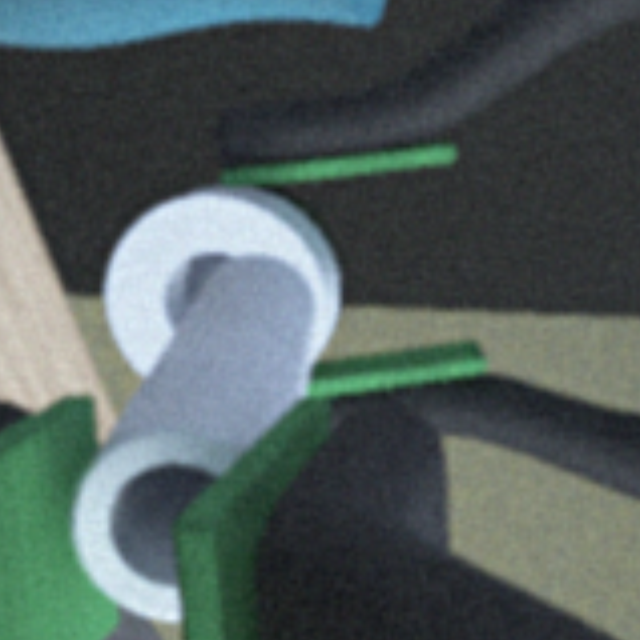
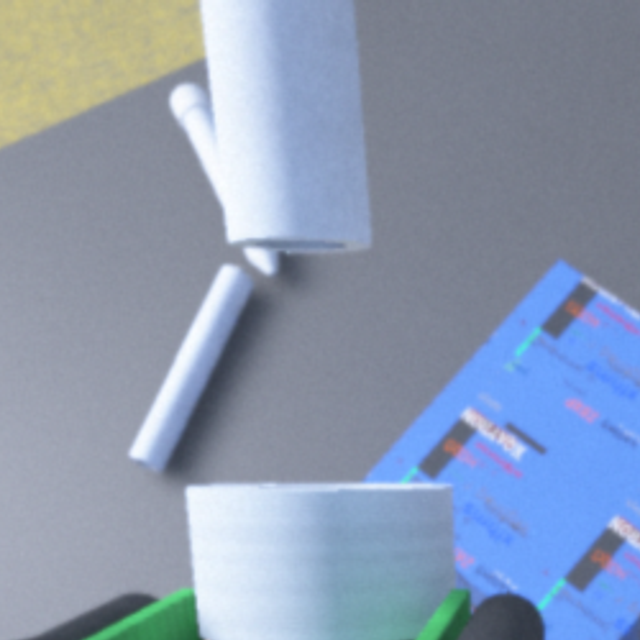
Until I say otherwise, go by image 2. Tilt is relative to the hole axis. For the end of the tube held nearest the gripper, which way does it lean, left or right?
left
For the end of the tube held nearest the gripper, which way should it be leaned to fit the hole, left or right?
right
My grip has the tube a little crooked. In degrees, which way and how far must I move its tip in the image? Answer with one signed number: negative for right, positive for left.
1.9°
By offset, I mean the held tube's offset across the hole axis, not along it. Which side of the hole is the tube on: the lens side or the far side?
the lens side
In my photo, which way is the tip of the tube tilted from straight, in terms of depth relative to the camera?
Away from the camera
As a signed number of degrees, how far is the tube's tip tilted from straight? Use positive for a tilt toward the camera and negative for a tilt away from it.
-4.9°
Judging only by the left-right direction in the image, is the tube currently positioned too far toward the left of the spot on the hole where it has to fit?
Yes
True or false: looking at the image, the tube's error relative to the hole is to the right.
False
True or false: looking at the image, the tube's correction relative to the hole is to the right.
True
